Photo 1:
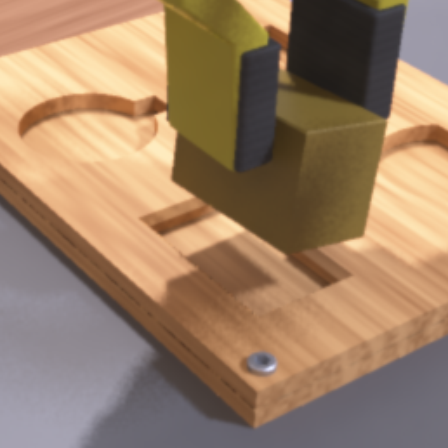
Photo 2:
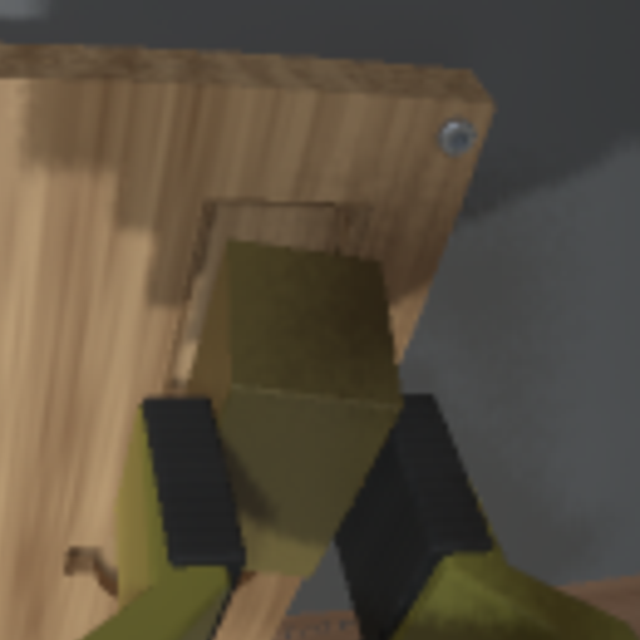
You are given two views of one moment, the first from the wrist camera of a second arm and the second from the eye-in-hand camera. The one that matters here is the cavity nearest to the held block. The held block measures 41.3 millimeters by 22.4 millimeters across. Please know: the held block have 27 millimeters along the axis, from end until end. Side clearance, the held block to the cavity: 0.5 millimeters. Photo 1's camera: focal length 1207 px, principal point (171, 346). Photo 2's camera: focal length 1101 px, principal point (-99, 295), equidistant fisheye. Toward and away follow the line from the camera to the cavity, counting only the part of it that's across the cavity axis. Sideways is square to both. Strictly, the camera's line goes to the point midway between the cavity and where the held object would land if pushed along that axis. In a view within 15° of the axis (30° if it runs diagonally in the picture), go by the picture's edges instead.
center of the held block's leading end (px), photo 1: (264, 209)
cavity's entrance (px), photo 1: (242, 245)
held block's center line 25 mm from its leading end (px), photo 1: (281, 102)
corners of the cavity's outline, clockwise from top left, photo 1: (149, 219), (228, 190), (341, 273), (258, 309)
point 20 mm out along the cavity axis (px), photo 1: (246, 171)
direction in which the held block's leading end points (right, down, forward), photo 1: [-0.11, 0.86, 0.50]
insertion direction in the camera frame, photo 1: [-0.01, 0.77, 0.63]
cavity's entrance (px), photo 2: (260, 316)
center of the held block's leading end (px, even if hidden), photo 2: (271, 347)
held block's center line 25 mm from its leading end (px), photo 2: (276, 481)
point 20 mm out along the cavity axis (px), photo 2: (288, 407)
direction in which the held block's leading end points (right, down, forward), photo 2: [0.19, -0.70, 0.69]
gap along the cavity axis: 12 mm
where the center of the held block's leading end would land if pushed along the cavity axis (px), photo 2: (254, 295)
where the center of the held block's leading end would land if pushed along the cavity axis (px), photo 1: (261, 252)
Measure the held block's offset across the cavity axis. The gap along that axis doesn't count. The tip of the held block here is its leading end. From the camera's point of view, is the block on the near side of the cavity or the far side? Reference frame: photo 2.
The near side.
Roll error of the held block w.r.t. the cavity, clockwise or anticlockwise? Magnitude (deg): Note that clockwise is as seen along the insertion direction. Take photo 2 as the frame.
0.0 degrees
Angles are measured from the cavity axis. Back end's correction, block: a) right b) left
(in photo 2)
a
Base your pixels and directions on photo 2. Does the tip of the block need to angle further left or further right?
Further left
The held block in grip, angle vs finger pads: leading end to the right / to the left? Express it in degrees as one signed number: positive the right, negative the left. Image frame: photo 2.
9.7
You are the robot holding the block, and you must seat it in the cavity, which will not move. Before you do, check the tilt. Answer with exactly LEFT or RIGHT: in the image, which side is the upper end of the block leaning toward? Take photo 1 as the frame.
RIGHT
